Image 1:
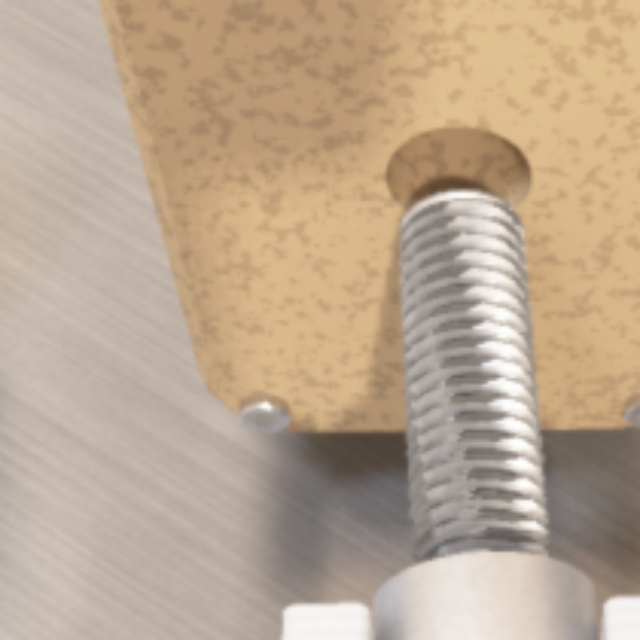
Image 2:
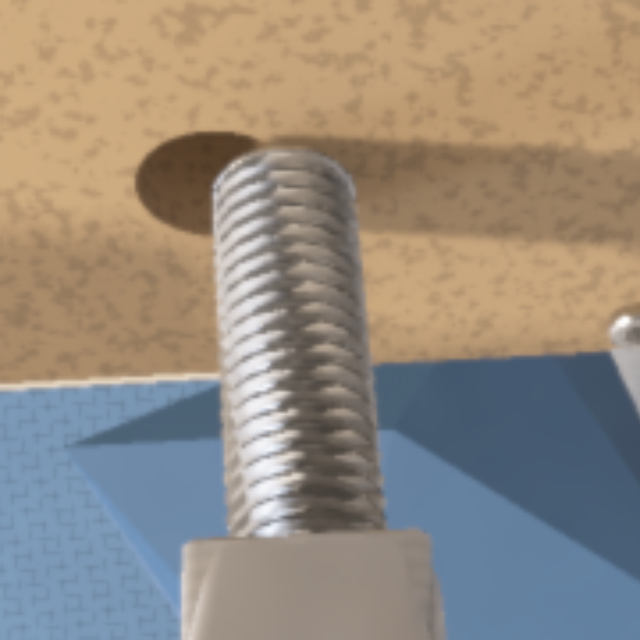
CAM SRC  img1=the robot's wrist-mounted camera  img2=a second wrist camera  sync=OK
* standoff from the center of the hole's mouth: 0.9 mm
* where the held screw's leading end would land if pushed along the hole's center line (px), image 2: x=283, y=181
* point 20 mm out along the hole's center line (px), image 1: x=460, y=395
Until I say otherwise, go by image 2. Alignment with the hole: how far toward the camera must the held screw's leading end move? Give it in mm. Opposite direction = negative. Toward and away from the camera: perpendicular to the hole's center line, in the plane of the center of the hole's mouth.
-0.4
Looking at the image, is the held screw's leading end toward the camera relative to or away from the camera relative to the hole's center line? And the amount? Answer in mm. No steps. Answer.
0.4 mm toward
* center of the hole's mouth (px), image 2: x=216, y=185
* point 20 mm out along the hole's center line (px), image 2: x=219, y=430
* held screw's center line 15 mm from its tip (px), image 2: x=296, y=366
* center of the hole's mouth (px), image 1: x=459, y=178
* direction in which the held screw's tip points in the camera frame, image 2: [-0.09, -0.85, 0.52]
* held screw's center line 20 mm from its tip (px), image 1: x=474, y=446
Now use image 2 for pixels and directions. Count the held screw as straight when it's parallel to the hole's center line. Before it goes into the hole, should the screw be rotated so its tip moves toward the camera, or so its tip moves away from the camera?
It should be rotated so its tip moves toward the camera.
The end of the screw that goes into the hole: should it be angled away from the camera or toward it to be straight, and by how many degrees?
Toward the camera, 2.6°
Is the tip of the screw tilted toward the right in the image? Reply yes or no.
no
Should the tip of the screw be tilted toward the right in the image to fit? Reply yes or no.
yes
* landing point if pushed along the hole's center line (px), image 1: x=461, y=218
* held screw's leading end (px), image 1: x=461, y=227
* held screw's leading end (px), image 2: x=283, y=191
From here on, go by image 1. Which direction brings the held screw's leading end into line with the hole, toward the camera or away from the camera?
toward
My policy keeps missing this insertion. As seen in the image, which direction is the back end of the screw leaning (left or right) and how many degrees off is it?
Right, 2.6 degrees
